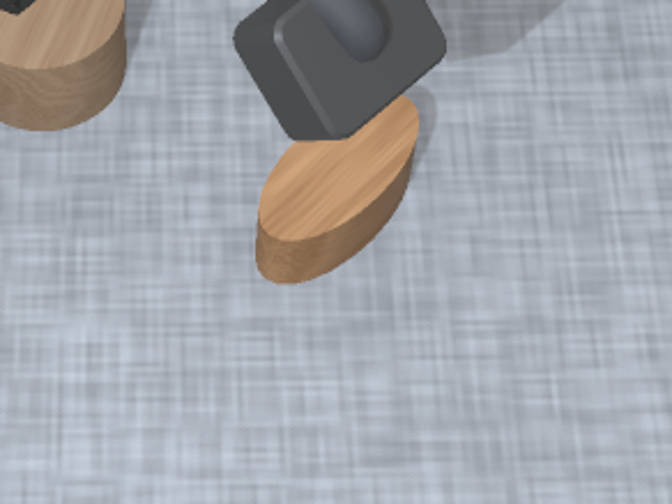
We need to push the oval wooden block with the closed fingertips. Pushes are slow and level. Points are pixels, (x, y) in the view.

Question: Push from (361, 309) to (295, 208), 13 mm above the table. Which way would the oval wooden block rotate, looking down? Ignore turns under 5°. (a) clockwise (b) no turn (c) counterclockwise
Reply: a
